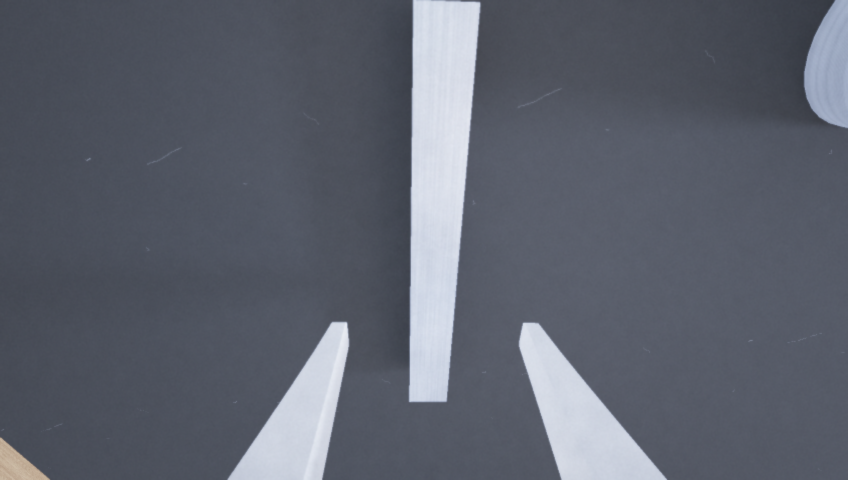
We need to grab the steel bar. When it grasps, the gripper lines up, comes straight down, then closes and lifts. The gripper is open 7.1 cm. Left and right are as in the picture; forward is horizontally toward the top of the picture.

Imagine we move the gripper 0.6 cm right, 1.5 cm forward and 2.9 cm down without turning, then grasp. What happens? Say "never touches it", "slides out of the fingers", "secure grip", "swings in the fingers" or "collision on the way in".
secure grip

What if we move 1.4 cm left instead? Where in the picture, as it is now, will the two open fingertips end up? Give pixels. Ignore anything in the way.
[313, 332] and [487, 333]

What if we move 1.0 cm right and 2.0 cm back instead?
[374, 367] and [536, 367]

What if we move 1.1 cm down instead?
[351, 314] and [514, 314]

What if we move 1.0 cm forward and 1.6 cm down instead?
[351, 288] and [515, 289]

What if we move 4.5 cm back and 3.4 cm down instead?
[366, 350] and [494, 350]

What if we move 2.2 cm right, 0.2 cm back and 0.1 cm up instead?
[402, 337] and [574, 337]
